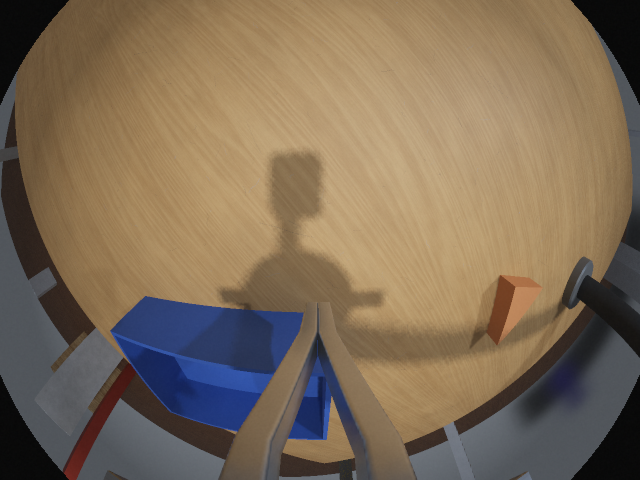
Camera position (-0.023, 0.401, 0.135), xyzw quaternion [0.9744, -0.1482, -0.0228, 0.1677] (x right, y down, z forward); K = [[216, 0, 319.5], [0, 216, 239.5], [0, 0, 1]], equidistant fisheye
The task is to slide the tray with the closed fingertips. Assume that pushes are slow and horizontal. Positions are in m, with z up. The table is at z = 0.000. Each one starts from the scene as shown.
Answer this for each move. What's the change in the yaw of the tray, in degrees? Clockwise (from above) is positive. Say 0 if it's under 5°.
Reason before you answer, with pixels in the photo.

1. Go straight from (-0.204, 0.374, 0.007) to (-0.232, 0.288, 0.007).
Center of mass: (231, 373)
Path: (138, 275) to (169, 346)
Looking along the push, its line passes 0.082 m right of the center of mass.
Pushing on the right turns it counterclockwise.
Answer: -28

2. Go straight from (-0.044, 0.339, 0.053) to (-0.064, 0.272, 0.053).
Center of mass: (231, 373)
Path: (315, 311) to (318, 388)
Looking along the push, its line passes 0.084 m left of the center of mass.
Pushing on the left turns it clockwise.
Answer: 14

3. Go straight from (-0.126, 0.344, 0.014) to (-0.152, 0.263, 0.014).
Center of mass: (231, 373)
Path: (209, 294) to (233, 365)
Looking along the push, its line passes 0.002 m left of the center of mass.
That leaves almost no lever to turn it.
Answer: 0

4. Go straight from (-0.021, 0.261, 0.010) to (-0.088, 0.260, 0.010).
Center of mass: (231, 373)
Path: (371, 340) to (296, 357)
Looking along the push, its line passes 0.001 m right of the center of mass.
That leaves almost no lever to turn it.
Answer: 0

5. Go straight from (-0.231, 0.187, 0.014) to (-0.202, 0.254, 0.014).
Center of mass: (231, 373)
Path: (215, 401) to (201, 371)
Looking along the push, its line passes 0.041 m left of the center of mass.
Pushing on the left turns it clockwise.
Answer: 17

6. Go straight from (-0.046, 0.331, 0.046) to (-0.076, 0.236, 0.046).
Center of mass: (231, 373)
Path: (318, 315) to (317, 403)
Looking along the push, its line passes 0.082 m left of the center of mass.
Pushing on the left turns it clockwise.
Answer: 28
